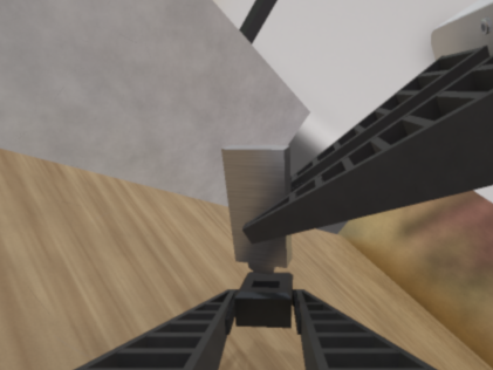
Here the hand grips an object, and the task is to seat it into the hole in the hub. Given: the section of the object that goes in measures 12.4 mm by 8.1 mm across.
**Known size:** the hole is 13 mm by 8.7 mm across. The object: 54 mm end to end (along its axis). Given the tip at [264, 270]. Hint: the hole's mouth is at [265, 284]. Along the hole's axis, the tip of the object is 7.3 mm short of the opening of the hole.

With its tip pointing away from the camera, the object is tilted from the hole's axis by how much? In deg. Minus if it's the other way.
14

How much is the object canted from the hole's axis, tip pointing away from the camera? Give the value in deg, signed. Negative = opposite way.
14

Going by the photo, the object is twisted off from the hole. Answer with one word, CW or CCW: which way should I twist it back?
CCW

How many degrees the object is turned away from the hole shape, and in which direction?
13° clockwise

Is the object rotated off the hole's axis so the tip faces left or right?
Right

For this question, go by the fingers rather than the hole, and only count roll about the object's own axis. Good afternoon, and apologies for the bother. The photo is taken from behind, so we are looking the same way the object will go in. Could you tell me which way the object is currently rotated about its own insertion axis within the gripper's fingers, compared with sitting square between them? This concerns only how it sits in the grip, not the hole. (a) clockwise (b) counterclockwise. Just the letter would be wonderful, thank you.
a

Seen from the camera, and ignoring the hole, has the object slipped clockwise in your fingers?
Yes

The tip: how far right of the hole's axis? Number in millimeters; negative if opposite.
-0.6

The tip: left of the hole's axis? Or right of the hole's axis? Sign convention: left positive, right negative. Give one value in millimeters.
0.6

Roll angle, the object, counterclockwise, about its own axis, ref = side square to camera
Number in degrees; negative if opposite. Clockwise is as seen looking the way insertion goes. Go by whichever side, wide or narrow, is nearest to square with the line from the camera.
-22
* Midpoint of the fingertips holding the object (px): [251, 225]
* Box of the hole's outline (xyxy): [250, 280, 280, 288]
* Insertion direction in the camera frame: [0.00, 0.97, 0.25]
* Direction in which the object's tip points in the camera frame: [0.04, 0.87, 0.48]
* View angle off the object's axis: 57°
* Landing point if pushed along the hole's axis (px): [264, 285]
